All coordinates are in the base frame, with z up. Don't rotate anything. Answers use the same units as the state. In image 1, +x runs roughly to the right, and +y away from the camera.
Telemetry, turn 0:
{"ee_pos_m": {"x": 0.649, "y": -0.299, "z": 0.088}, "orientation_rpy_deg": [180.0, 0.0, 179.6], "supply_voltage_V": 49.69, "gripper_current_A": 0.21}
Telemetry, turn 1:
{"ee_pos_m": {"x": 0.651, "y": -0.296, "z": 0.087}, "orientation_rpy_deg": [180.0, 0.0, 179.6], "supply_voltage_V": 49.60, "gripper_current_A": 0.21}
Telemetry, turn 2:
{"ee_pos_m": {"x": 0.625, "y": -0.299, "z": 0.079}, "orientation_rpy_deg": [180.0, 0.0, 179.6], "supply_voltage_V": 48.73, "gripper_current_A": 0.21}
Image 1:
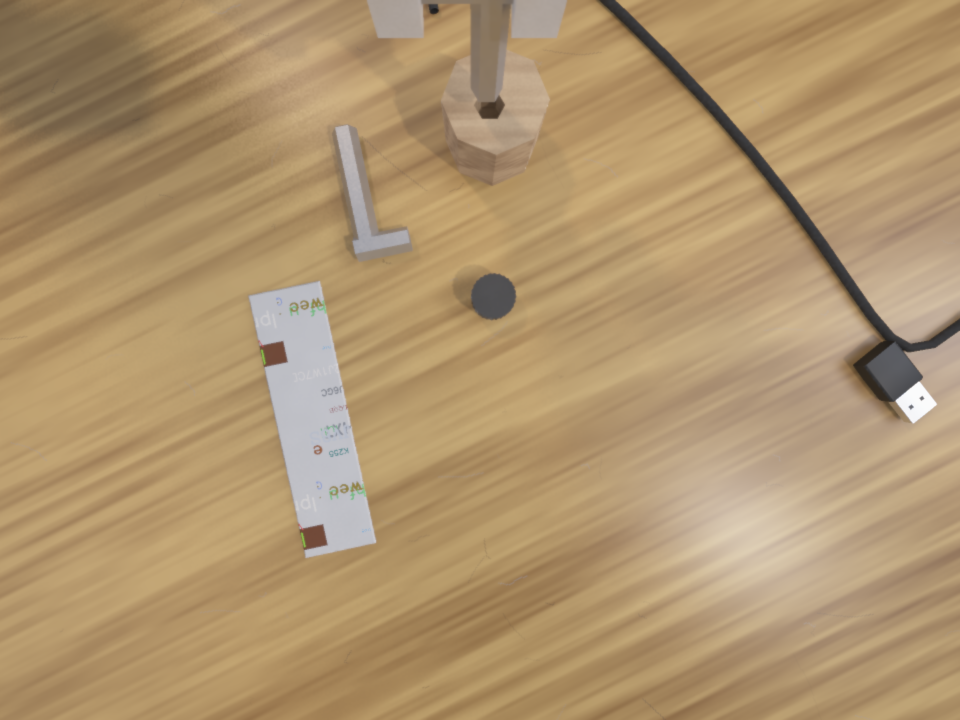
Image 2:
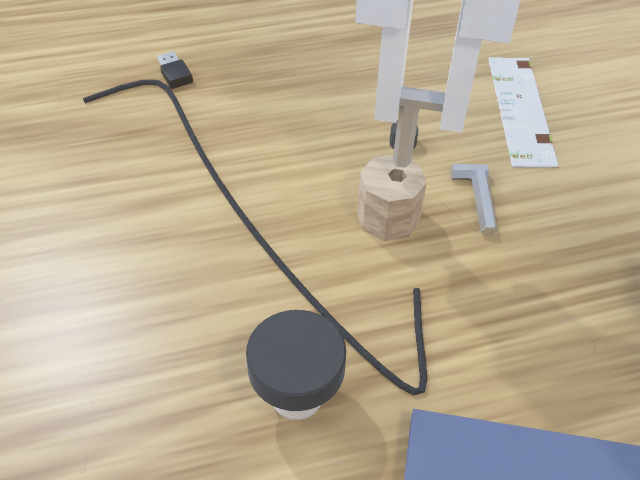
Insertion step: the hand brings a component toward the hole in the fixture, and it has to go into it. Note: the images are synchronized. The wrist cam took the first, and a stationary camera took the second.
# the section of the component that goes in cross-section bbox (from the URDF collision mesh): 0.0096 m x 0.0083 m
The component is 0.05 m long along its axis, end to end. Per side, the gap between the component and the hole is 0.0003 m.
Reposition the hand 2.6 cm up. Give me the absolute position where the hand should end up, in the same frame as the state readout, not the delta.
{"x": 0.625, "y": -0.299, "z": 0.105}
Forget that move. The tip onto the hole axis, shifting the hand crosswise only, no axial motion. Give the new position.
{"x": 0.626, "y": -0.299, "z": 0.079}
